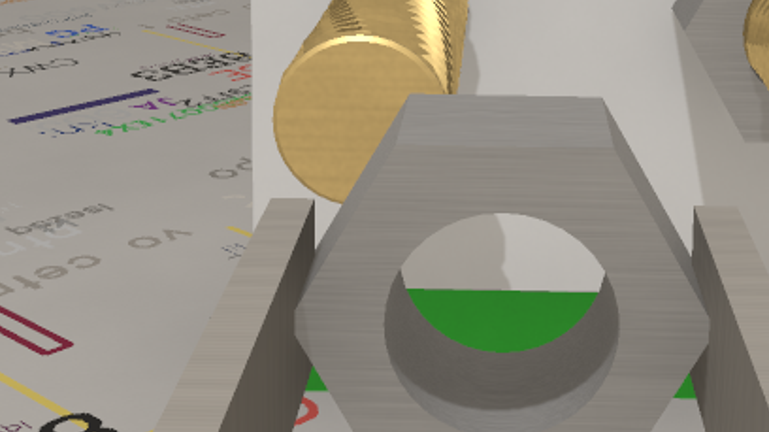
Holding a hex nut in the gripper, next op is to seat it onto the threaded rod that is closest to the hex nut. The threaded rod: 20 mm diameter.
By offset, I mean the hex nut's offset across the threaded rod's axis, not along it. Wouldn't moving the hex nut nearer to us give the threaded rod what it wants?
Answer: Yes

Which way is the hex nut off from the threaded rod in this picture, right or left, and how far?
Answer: Right, 17 mm

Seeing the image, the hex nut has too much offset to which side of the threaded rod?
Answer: The right
